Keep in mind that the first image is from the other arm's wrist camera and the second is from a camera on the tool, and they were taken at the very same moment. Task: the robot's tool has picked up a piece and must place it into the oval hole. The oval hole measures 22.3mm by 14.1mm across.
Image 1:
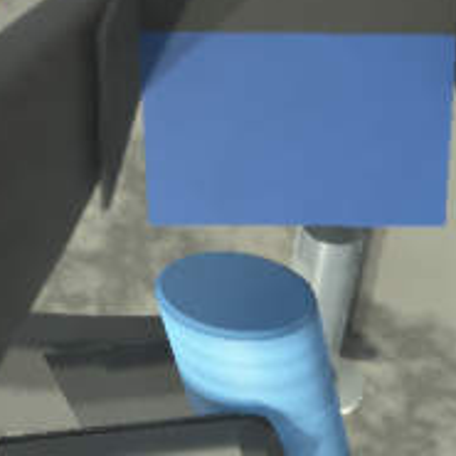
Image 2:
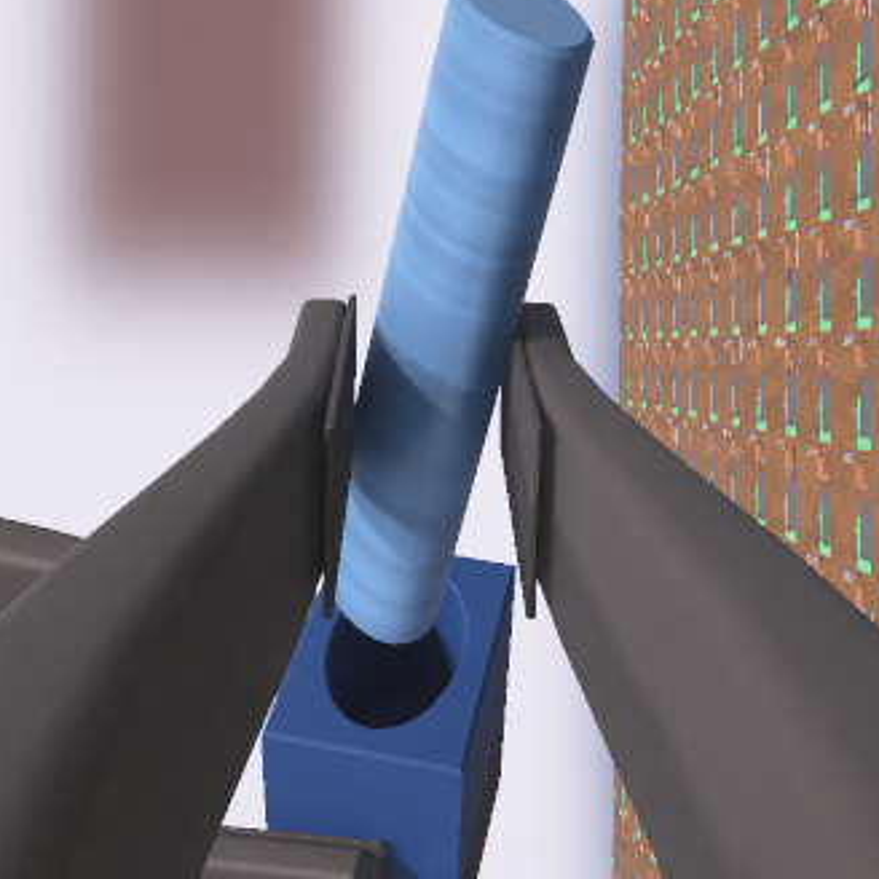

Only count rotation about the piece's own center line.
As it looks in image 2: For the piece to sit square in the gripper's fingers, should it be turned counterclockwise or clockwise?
clockwise

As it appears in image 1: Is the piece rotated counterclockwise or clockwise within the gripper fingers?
clockwise

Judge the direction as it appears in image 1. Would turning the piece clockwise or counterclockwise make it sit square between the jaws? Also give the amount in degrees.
counterclockwise, 11 degrees

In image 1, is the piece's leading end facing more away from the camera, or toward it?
toward

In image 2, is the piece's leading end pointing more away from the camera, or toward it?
away
